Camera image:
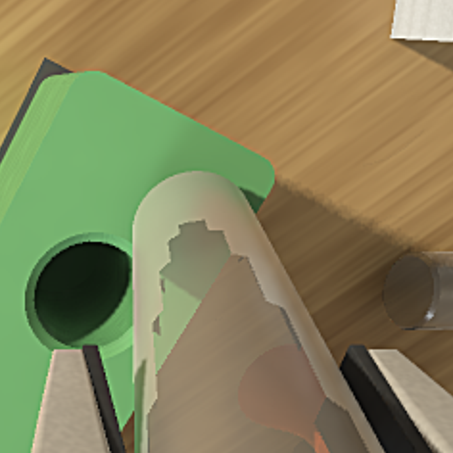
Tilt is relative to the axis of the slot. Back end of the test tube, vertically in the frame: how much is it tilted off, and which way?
6°, down
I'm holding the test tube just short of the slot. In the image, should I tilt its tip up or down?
Down
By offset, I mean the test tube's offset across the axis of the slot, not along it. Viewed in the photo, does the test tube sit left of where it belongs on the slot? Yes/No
No
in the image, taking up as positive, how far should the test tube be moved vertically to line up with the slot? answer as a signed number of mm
-14.1 mm
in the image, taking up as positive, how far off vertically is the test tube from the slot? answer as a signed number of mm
+14.1 mm
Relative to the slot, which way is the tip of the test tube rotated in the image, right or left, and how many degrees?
Right, 11 degrees
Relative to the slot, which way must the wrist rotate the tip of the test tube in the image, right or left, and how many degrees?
Left, 11 degrees
